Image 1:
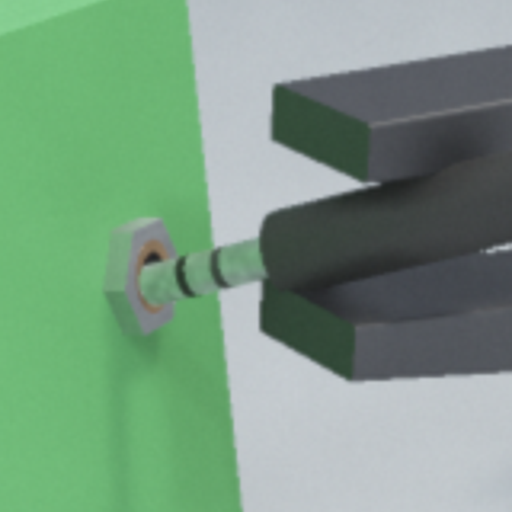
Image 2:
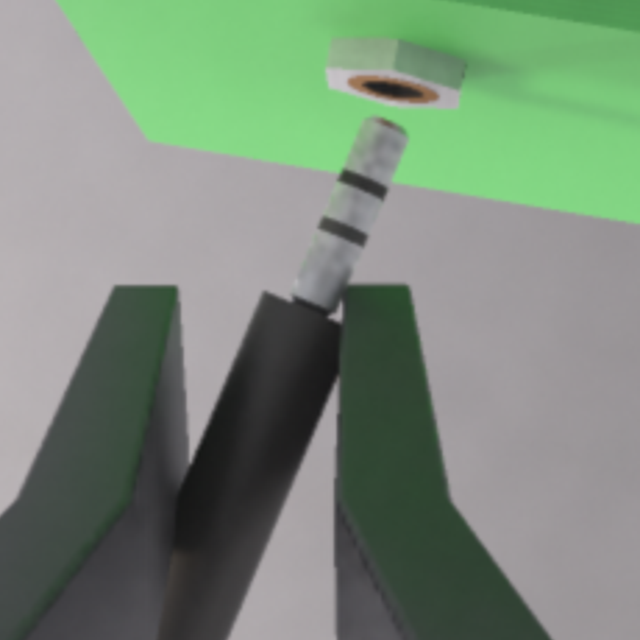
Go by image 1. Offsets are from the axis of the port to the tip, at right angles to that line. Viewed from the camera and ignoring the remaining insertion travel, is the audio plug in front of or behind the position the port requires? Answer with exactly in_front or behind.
in_front
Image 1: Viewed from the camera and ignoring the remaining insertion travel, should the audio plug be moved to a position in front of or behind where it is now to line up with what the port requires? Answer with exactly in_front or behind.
behind
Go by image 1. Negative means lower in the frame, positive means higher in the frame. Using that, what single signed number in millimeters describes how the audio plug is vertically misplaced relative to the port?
-0.9 mm
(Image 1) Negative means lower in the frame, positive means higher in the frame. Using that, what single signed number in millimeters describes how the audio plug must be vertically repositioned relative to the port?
+0.9 mm
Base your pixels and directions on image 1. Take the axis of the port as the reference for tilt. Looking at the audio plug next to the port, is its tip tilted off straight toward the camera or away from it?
Its tip is tilted off away from the camera.
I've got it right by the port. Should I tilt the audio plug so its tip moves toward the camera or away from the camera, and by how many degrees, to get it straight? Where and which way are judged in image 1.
Tip toward the camera, 7.5°
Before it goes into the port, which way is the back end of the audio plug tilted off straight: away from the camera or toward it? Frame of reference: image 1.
The back end is tilted 7.5° toward the camera.
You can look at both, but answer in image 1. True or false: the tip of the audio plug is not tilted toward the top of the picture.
True
